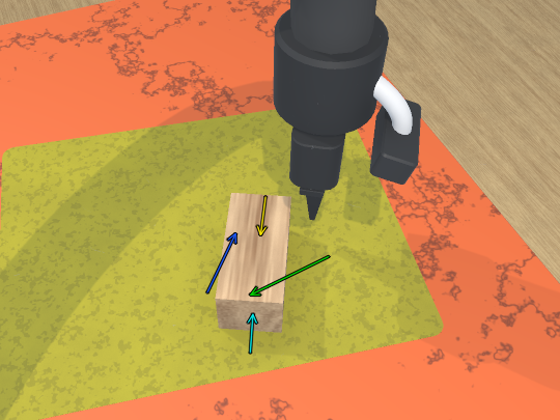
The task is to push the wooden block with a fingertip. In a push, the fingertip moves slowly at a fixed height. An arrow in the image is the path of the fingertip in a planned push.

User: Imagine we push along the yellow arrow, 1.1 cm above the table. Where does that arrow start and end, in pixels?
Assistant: From (265, 196) to (260, 234)

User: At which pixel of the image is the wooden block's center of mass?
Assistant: (255, 260)

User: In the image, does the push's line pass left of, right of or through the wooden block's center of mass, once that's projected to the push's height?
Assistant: Through it

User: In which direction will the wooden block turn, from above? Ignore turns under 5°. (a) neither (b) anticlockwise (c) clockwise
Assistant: a
